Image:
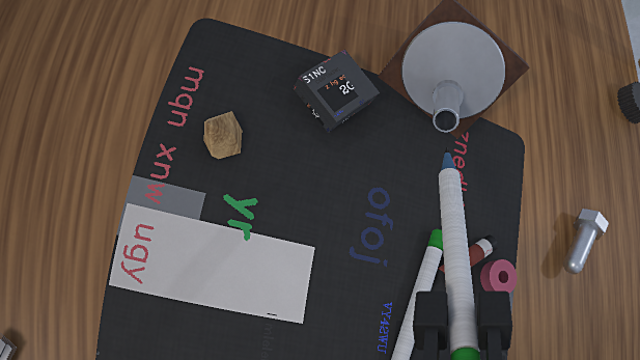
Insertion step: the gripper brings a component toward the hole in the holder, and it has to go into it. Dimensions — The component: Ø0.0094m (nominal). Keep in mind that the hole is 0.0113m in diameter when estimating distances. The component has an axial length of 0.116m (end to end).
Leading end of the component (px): x=446, y=148
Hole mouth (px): x=445, y=120
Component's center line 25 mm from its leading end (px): x=449, y=183
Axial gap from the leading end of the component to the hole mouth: 25.0 mm
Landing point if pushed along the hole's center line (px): x=448, y=127
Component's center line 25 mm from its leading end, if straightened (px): x=444, y=172
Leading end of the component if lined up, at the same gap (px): x=443, y=140

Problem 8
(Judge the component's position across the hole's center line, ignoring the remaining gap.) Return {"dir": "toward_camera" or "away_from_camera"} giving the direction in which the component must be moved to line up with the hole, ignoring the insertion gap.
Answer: {"dir": "toward_camera"}

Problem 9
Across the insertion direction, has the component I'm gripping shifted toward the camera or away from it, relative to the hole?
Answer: It has shifted away from the camera.

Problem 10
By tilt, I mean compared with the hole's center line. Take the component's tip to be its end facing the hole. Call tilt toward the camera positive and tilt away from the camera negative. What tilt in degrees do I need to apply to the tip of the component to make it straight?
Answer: -12°

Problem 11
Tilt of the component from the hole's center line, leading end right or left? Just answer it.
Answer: Left

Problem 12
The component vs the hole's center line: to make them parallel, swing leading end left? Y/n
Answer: No
